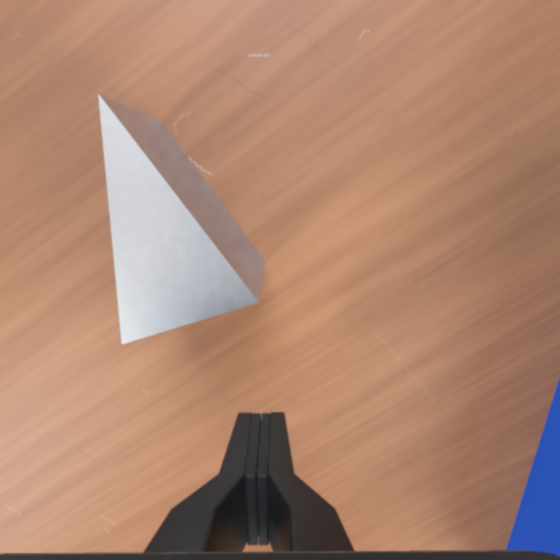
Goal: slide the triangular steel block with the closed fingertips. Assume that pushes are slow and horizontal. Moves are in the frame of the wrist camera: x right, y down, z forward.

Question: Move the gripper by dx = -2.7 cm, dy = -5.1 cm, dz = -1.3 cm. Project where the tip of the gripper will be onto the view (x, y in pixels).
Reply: (152, 261)

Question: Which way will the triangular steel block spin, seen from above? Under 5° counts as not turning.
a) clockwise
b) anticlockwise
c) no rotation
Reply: a

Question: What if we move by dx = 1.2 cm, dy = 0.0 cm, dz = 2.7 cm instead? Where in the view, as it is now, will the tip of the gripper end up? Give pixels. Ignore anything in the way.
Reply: (299, 411)
